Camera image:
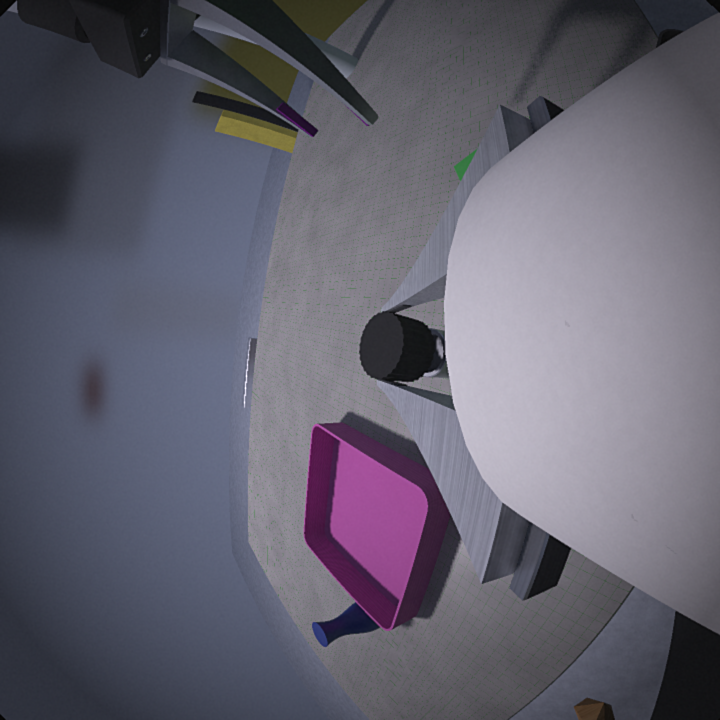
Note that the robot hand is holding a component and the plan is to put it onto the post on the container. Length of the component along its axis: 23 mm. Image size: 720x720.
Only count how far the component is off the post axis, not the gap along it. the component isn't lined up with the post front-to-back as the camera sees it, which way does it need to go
forward, toward the camera
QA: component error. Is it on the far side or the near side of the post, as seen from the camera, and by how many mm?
Far side, 1 mm
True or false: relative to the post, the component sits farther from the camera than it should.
True
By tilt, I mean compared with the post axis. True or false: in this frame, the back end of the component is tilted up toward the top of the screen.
True
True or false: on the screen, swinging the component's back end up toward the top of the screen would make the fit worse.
True
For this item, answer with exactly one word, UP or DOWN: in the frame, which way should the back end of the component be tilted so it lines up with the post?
DOWN
